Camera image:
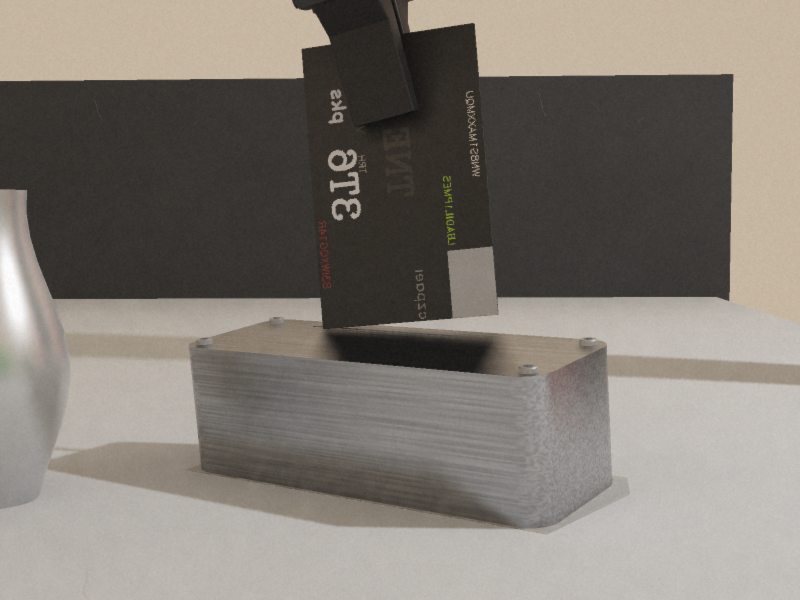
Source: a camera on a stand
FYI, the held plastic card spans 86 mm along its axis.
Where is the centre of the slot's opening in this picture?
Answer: (384, 331)

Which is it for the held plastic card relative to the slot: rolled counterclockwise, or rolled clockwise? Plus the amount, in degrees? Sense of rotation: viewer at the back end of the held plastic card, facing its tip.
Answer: counterclockwise, 21°

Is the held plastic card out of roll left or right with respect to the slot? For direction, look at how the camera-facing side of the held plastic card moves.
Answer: right

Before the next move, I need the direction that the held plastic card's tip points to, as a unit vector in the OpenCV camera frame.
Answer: [0.08, 1.00, -0.03]

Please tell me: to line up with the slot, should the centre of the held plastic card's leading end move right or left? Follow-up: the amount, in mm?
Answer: left, 7.5 mm

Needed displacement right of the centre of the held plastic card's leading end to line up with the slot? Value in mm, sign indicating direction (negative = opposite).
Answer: -7.5

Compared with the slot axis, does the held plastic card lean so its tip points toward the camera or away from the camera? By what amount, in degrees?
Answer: toward, 12°

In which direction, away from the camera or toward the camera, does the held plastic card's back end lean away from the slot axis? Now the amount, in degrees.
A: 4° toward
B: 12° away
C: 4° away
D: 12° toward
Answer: B

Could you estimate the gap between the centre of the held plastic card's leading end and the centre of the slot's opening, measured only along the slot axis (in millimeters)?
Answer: 1.8 mm

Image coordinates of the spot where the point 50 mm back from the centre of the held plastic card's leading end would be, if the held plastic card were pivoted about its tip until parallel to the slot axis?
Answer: (397, 153)

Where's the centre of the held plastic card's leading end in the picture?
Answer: (409, 322)
